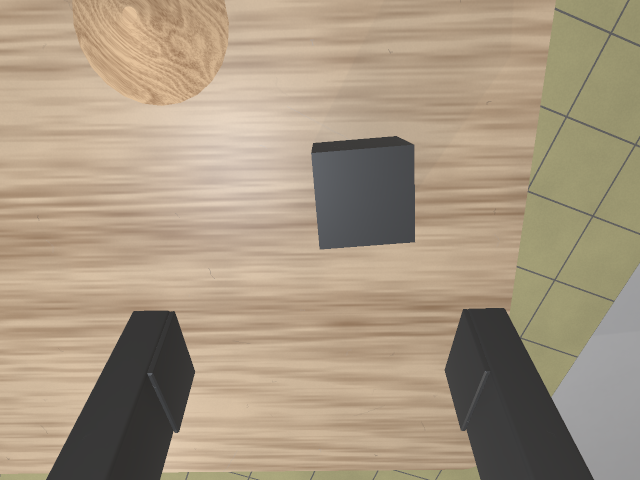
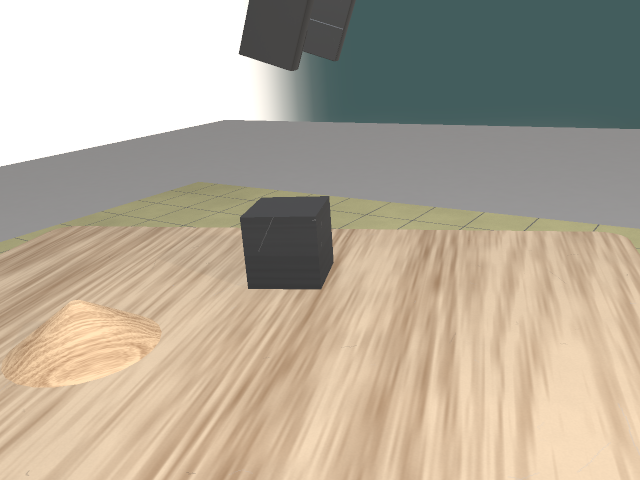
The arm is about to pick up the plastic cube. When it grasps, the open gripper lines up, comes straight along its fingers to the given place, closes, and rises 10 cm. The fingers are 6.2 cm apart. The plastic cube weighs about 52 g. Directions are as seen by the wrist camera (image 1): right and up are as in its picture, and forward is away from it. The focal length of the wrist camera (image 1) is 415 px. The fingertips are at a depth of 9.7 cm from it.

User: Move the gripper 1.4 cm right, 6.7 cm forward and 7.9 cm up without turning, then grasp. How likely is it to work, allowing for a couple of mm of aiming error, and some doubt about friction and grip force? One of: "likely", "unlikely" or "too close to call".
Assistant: unlikely
